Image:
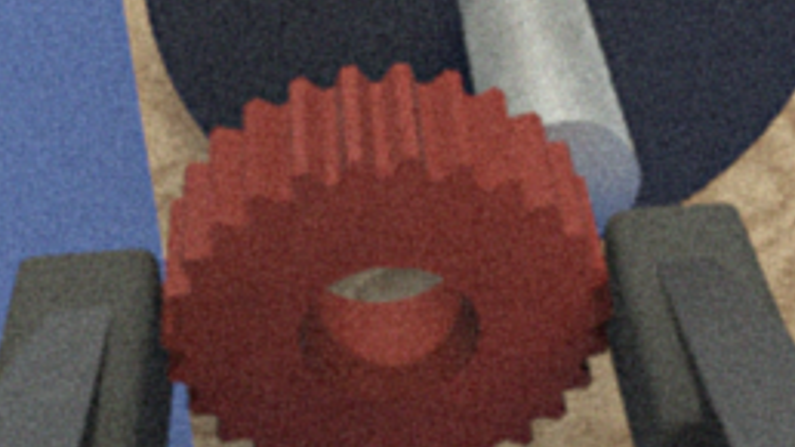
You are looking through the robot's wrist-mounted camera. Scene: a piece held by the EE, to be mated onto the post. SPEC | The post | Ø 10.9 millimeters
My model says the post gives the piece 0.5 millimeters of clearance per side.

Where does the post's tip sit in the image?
(567, 183)
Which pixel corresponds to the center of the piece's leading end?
(381, 239)
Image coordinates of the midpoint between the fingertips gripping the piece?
(387, 294)
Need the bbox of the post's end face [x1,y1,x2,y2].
[495, 120, 638, 245]
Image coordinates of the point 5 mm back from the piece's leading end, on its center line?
(385, 286)
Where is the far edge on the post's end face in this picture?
(575, 244)
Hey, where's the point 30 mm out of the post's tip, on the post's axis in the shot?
(632, 440)
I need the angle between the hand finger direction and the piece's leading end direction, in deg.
8 degrees
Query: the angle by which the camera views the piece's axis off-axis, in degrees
41 degrees
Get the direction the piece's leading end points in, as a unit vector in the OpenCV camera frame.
[-0.10, -0.63, 0.77]
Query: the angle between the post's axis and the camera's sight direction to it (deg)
32 degrees
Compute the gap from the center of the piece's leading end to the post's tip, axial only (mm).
8 mm
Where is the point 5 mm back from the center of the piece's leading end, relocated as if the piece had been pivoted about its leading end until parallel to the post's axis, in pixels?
(384, 279)
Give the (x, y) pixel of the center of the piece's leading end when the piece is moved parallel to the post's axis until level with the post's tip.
(377, 182)
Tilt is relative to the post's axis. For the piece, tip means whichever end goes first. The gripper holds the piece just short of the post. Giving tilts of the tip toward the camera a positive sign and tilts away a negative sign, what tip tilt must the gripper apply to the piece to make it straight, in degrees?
-8°
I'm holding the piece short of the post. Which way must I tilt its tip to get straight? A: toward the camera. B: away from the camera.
B
